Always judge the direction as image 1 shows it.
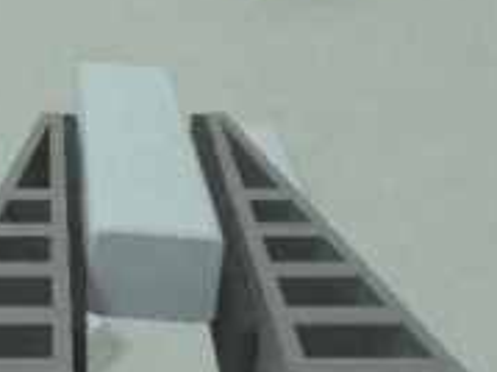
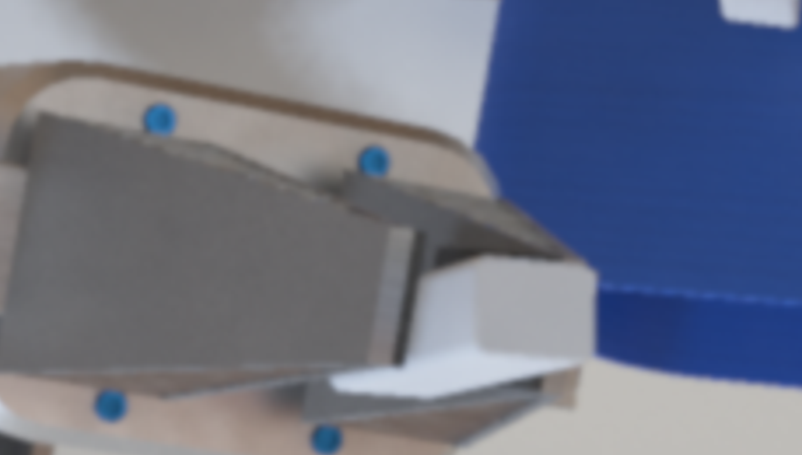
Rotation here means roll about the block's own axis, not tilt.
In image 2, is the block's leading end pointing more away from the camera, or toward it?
toward
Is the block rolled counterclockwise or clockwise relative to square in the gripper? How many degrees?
clockwise, 4.7 degrees
